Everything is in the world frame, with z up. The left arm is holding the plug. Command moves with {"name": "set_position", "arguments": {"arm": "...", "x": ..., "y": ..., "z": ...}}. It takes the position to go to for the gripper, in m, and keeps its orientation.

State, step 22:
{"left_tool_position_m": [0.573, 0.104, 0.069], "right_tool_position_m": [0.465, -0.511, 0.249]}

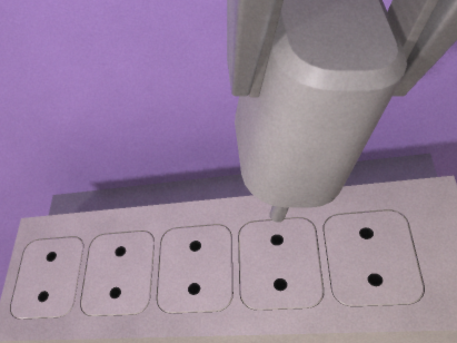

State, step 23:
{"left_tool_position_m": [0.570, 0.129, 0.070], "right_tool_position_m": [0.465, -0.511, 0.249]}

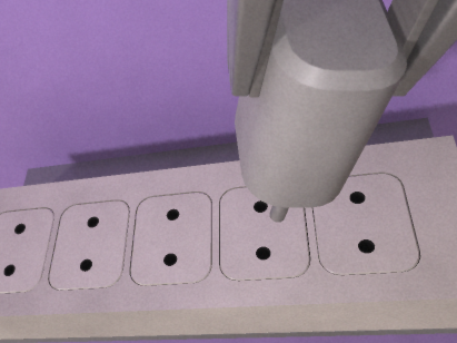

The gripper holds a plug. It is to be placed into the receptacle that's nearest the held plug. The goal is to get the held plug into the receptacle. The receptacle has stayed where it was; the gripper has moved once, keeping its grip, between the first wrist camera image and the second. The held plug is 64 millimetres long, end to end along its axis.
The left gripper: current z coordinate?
0.070

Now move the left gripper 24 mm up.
{"name": "set_position", "arguments": {"arm": "left", "x": 0.570, "y": 0.129, "z": 0.094}}
